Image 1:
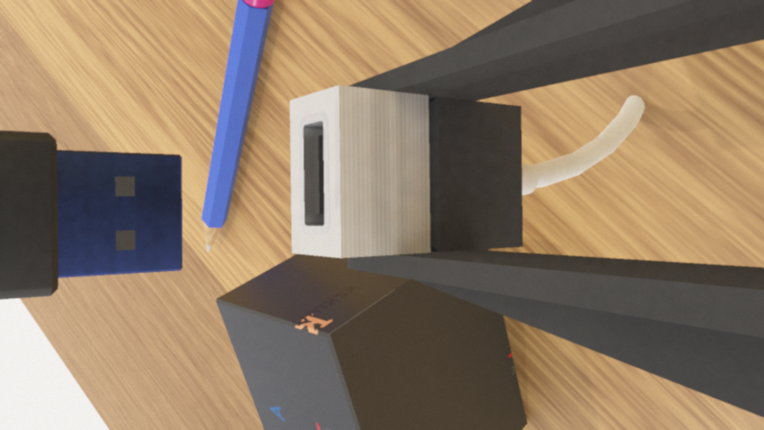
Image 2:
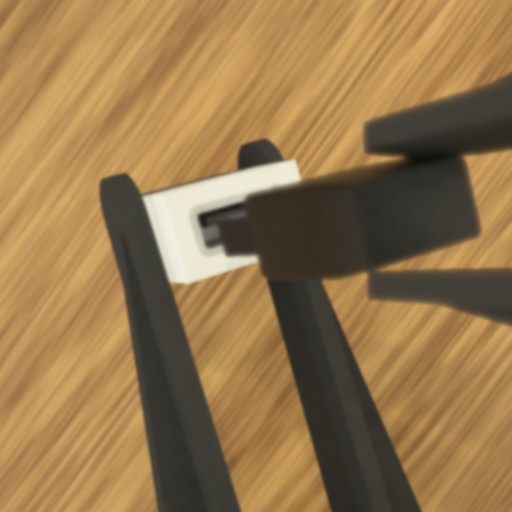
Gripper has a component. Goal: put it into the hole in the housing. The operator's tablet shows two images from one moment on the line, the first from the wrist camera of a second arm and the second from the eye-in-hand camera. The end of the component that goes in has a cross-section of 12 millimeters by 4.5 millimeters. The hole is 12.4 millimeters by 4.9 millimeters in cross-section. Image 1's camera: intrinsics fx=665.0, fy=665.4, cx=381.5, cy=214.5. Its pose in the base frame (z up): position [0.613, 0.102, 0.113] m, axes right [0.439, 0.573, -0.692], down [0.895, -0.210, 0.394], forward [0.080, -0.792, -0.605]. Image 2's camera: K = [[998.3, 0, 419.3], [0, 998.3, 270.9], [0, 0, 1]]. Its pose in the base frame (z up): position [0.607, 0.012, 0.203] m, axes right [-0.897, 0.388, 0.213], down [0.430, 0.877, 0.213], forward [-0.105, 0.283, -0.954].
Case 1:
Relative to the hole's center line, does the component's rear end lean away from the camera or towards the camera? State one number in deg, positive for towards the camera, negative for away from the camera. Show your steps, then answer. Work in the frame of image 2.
If it were straight, the component would be seen about 24° from end-on
It's seen about 24° from end-on
Its rear end leans 24 - 24 = 0°
=> 0

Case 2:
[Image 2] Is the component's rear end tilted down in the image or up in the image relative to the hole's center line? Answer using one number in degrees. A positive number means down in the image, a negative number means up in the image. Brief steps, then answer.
Tip at (266, 226)
30 mm back along its center line: (398, 213)
If it were straight, that would be at (399, 218)
The difference has a component of 5.6 px up in the image
At about 10.74 px/mm, that's 5.6 / 10.74 = 0.5 mm
Its rear end leans asin(0.5 / 30) = 1° that way, so its tip points down in the image
=> -1

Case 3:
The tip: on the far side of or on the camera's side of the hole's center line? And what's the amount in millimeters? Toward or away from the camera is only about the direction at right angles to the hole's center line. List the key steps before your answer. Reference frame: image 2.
Image 2: tip at (266, 226), hole at (243, 219)
Image 1: tip at (176, 212), hole at (314, 174)
Let g be the gap along the axis, d the offset away from image 2's camera, and s the offset downward in image 2
s ≈ 1.1 mm
In image 2 it looks 2.6 mm out along the axis: 0.39 g + 0.92 d - 0.01 s = 2.6
In image 1 it looks 14.4 mm out along the axis: 0.87 g - 0.07 d - 0.48 s = 14.4
Solving: g = 16.8 mm, d = -4.3 mm
=> camera's side, 4.3 mm

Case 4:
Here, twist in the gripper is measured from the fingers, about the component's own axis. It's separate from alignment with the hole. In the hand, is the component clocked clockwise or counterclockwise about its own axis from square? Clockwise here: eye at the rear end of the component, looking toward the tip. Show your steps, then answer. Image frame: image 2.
Across its tip, its midline runs from (261, 208) to (271, 244)
Square in the fingers, that would run from (266, 207) to (267, 245)
So it's rolled about 14° counterclockwise
=> counterclockwise

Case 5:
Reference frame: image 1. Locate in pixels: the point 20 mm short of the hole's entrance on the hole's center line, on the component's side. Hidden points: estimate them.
(143, 170)

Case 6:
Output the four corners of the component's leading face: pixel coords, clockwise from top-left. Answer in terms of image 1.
(169, 156), (182, 154), (183, 270), (170, 267)

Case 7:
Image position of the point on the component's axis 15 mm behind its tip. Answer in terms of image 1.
(15, 214)

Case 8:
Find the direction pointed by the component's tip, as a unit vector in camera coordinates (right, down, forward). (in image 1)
[0.83, -0.01, 0.56]

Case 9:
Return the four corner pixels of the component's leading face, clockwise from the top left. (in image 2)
(215, 220), (306, 196), (314, 232), (225, 257)

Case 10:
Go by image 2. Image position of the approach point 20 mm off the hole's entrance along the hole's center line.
(310, 214)

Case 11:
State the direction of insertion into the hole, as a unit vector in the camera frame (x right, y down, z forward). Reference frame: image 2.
[-0.54, -0.01, 0.84]

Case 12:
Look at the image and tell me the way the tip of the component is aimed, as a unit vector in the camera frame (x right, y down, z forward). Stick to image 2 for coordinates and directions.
[-0.54, 0.00, 0.84]

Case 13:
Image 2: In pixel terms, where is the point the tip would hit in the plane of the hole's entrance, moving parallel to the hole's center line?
(214, 229)

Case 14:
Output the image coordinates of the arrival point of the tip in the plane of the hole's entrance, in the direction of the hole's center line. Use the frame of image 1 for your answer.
(315, 210)

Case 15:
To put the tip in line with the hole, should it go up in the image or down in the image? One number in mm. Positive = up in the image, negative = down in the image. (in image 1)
4.4

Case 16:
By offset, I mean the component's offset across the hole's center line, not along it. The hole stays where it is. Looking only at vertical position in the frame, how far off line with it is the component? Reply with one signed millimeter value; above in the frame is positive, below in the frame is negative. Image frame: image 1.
-4.4 mm
